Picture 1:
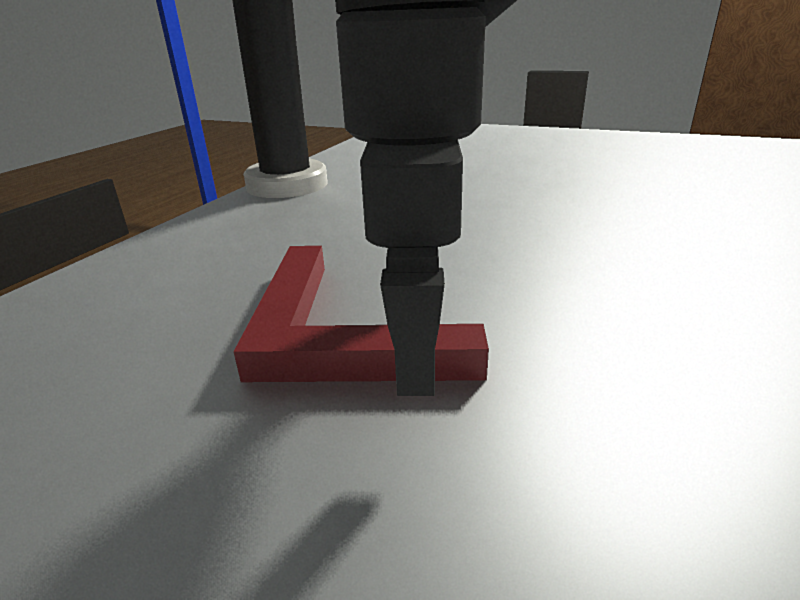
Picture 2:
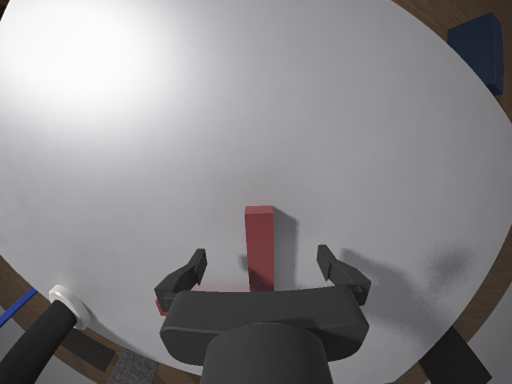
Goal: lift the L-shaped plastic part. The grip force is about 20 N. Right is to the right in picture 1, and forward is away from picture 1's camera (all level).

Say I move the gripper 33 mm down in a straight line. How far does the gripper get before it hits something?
About 29 mm
